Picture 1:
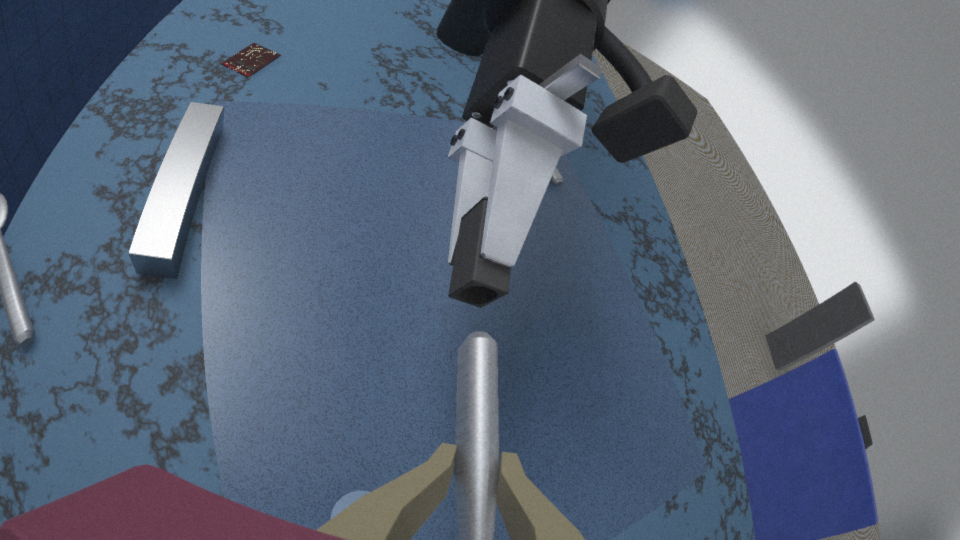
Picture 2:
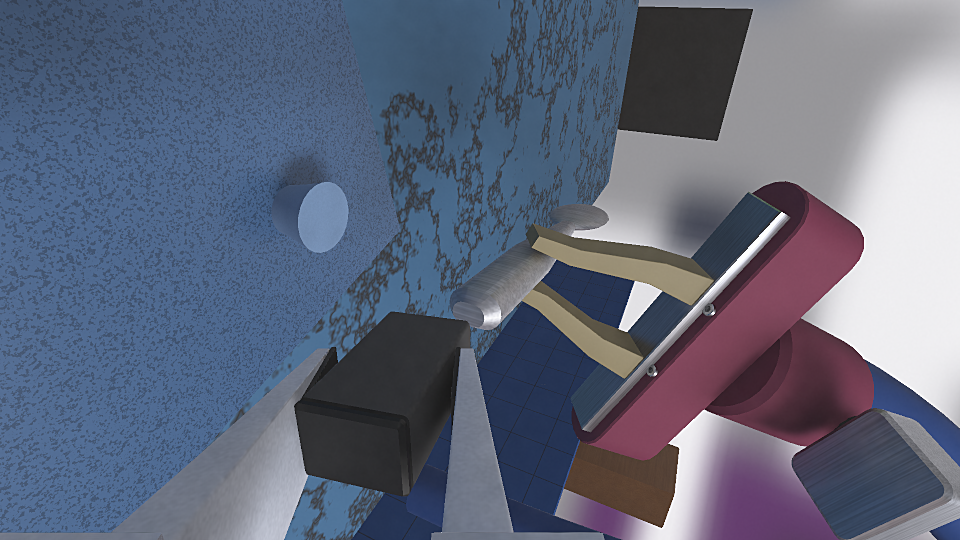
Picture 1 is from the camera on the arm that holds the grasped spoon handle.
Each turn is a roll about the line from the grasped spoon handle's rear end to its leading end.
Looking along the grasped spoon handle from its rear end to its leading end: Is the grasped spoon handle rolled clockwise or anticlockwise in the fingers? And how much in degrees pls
24 degrees clockwise

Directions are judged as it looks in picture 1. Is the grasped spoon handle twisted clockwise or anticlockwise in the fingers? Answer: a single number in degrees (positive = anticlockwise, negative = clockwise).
-24

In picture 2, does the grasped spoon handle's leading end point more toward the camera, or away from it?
toward

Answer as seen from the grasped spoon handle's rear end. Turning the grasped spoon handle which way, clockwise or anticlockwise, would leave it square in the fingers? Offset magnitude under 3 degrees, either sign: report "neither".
anticlockwise

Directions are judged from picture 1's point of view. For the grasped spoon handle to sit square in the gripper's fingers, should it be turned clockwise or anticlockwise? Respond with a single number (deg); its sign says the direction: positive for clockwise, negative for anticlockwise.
-24
